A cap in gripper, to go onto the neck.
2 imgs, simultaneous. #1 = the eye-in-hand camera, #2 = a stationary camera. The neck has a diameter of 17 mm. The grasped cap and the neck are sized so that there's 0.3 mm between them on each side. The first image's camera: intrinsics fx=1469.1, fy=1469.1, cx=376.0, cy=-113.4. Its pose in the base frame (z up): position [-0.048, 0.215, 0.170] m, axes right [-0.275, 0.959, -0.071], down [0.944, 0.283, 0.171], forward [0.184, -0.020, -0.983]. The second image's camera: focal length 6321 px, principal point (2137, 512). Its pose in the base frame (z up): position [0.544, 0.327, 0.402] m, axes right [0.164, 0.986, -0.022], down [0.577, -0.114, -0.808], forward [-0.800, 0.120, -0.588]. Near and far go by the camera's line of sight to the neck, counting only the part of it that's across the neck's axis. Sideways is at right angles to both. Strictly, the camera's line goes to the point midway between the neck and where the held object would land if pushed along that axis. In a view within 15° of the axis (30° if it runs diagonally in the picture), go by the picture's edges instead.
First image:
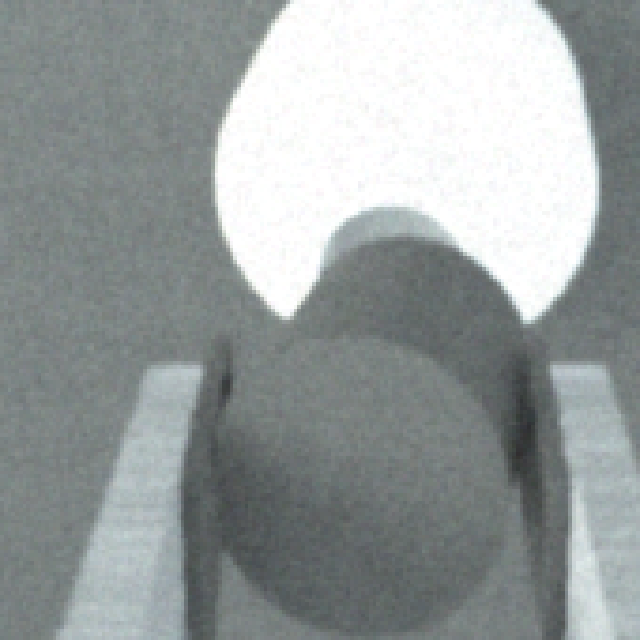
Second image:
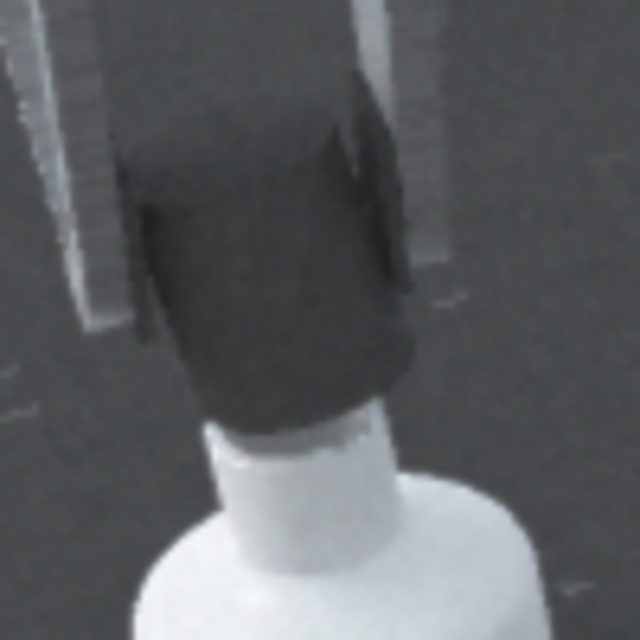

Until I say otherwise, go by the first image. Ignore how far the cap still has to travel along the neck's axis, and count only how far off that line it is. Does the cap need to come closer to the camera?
Yes.
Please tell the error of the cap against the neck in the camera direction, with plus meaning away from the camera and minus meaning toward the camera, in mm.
+4.1 mm
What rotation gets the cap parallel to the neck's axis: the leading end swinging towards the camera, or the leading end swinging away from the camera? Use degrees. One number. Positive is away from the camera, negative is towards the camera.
-7.0
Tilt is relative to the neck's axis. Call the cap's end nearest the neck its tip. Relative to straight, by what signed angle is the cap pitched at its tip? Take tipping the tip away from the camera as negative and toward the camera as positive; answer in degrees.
-7.0°
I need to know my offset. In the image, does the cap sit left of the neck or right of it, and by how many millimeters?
Right of it, 2.4 mm
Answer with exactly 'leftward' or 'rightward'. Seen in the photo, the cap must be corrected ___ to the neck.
leftward
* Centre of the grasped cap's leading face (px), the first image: (410, 356)
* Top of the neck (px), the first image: (392, 275)
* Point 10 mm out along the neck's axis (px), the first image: (385, 326)
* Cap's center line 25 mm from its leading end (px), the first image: (357, 482)
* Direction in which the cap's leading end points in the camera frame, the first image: [0.17, -0.04, 0.98]
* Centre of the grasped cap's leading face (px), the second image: (309, 378)
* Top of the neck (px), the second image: (293, 417)
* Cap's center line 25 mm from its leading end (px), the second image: (226, 157)
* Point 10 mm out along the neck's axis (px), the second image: (273, 333)
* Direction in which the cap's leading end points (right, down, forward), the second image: [0.17, 0.84, 0.52]
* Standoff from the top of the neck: 6.7 mm
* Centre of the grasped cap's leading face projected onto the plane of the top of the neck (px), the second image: (322, 434)
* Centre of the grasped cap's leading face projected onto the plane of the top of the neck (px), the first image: (414, 321)
